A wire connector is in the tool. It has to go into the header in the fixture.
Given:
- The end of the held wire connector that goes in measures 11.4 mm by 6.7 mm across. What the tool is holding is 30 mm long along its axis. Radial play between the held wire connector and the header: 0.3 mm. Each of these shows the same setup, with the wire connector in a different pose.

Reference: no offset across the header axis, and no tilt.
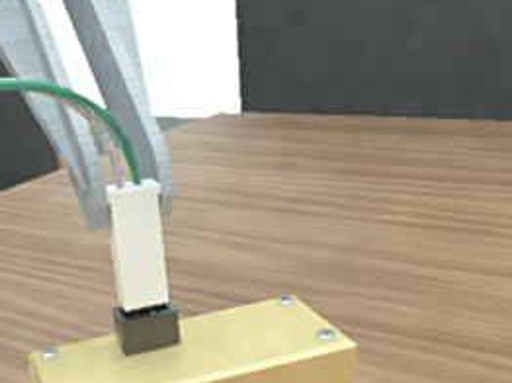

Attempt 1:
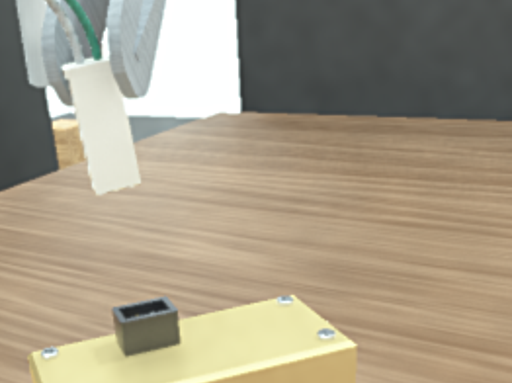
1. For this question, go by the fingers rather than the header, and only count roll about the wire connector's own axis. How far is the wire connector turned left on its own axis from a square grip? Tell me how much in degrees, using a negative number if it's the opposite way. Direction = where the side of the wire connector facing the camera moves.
-28

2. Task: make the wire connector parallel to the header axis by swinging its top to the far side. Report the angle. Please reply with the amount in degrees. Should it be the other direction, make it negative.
3

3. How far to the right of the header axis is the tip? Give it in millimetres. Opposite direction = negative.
-3
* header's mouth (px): (144, 309)
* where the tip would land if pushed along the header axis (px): (130, 294)

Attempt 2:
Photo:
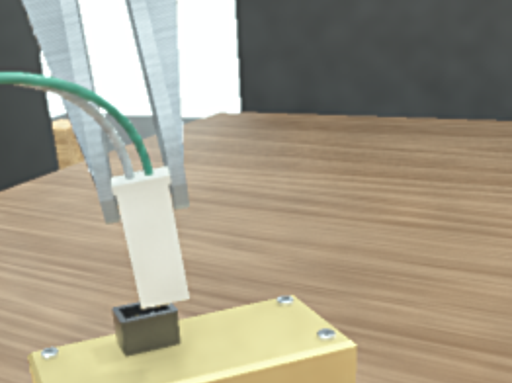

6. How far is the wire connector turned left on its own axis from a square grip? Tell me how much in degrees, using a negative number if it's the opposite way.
2

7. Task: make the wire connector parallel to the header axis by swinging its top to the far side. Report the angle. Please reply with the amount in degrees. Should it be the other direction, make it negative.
1

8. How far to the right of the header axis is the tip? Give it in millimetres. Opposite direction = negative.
5
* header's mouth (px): (144, 309)
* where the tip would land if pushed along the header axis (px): (167, 326)

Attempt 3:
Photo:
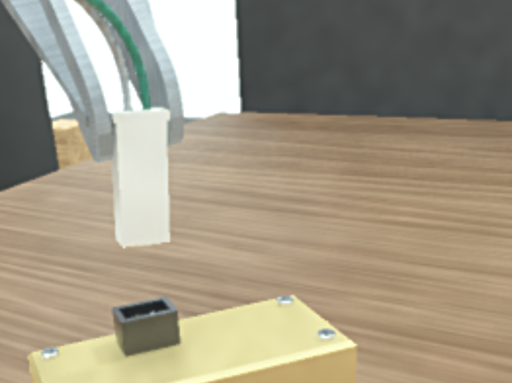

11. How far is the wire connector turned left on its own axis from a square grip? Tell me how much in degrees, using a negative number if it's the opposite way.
0

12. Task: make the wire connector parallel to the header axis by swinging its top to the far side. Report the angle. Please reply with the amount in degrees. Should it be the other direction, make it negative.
-3

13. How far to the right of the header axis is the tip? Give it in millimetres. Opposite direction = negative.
2
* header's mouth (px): (144, 309)
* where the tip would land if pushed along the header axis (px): (151, 317)

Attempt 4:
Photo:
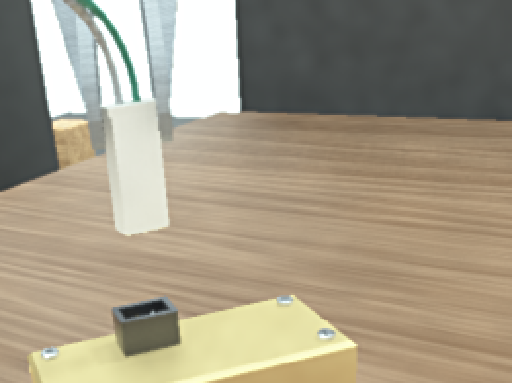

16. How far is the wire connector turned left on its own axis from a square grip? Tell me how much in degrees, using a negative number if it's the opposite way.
-22

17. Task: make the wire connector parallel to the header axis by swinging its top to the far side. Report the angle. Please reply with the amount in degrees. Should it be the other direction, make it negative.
0

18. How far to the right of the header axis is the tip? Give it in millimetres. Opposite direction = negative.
2
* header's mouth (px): (144, 309)
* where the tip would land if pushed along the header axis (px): (151, 304)
